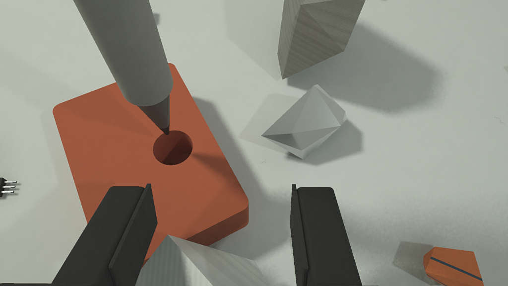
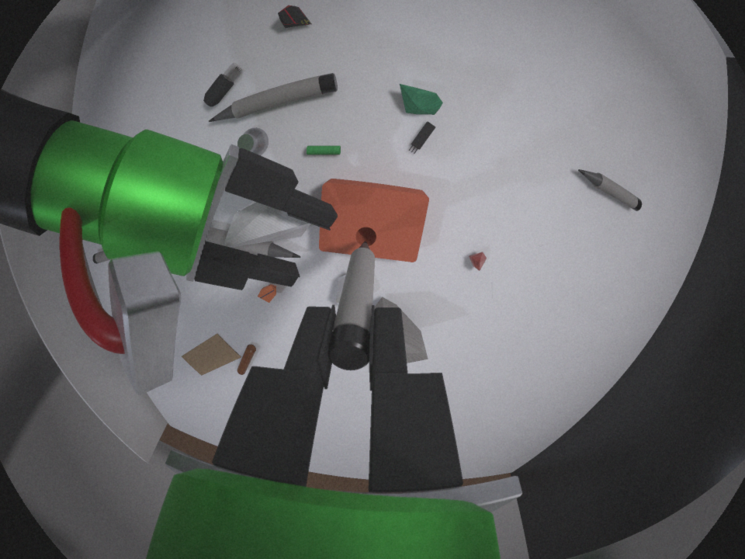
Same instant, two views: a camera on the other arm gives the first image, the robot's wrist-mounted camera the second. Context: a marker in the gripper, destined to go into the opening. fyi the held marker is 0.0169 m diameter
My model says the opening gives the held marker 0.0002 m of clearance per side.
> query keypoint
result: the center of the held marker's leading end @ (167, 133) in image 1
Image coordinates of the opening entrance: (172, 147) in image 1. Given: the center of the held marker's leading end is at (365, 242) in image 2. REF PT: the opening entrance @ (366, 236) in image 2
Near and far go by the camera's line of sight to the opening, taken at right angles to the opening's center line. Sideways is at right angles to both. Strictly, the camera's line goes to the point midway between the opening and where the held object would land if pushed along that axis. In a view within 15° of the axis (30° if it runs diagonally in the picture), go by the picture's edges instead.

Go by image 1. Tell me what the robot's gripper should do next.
It's lined up and straight, so push it straight in.
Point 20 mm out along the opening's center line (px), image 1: (163, 122)
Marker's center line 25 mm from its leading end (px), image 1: (152, 96)
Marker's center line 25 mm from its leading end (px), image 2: (363, 255)
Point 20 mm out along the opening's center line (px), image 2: (364, 245)
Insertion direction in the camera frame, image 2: [0.01, -0.49, 0.87]
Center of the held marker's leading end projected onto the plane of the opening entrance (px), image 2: (366, 236)
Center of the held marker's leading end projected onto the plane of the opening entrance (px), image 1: (172, 147)
